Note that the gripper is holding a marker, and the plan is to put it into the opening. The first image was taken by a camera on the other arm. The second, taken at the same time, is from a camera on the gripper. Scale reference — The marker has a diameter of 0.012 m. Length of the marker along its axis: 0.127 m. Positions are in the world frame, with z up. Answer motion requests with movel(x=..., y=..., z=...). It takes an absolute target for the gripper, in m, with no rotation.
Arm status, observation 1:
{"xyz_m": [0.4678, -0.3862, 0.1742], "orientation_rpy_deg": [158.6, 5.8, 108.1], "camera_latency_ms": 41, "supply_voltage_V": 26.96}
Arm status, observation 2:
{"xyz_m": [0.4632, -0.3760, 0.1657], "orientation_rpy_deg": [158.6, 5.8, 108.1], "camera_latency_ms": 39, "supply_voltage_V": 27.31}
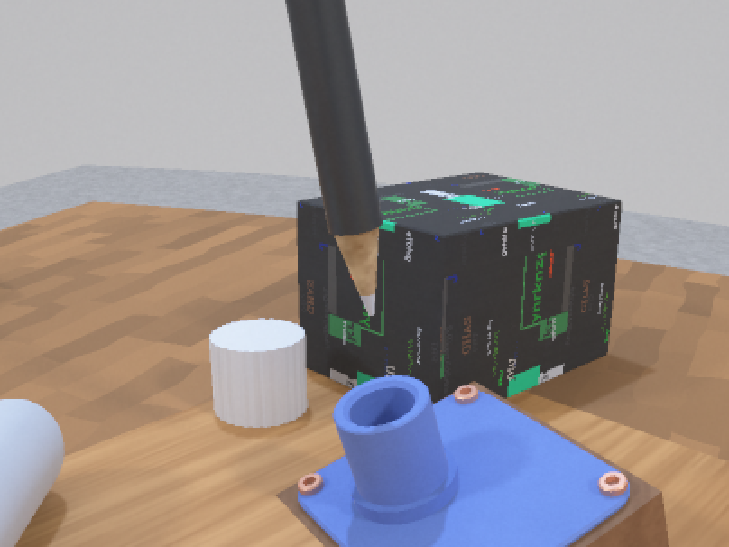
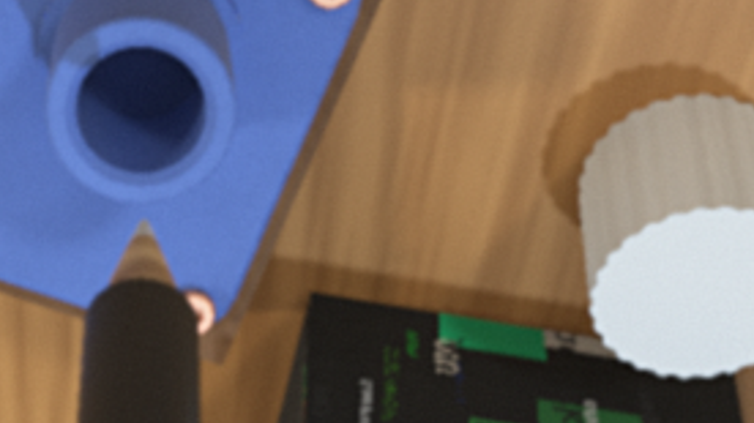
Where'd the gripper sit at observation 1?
[0.4678, -0.3862, 0.1742]
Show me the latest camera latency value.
39 ms
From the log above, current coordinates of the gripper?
[0.4632, -0.3760, 0.1657]
